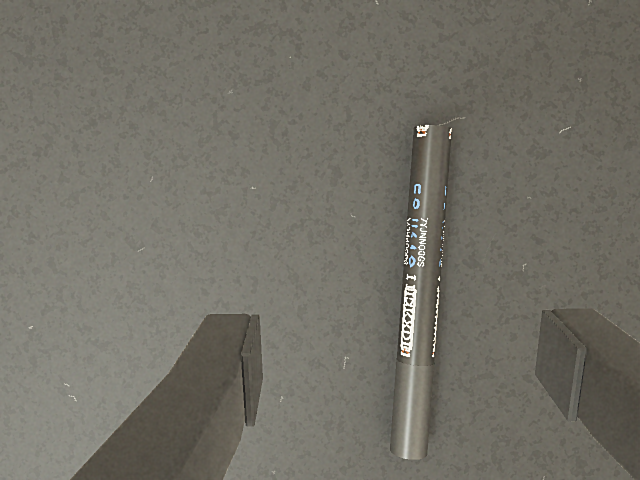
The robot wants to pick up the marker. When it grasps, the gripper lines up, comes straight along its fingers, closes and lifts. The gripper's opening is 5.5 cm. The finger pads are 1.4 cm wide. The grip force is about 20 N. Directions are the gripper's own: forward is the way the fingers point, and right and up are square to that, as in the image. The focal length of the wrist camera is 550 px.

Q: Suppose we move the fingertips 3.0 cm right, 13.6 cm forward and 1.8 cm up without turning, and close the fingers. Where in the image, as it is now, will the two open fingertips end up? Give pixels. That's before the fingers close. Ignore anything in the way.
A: [361, 153] and [490, 151]

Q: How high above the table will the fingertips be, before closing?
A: 0.8 cm

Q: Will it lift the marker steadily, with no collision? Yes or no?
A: Yes

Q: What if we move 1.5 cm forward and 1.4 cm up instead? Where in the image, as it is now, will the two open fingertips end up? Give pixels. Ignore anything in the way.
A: [265, 254] and [518, 250]
